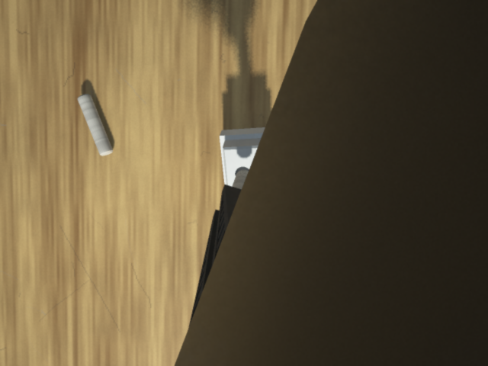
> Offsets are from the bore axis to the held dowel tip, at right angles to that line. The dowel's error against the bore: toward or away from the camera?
Toward
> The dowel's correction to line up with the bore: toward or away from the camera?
Away
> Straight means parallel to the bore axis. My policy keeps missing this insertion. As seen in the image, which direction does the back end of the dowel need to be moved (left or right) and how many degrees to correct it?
Right, 5 degrees
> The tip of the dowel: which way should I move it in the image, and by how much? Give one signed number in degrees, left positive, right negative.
5°
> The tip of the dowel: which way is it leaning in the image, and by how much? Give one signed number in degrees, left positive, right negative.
-5°
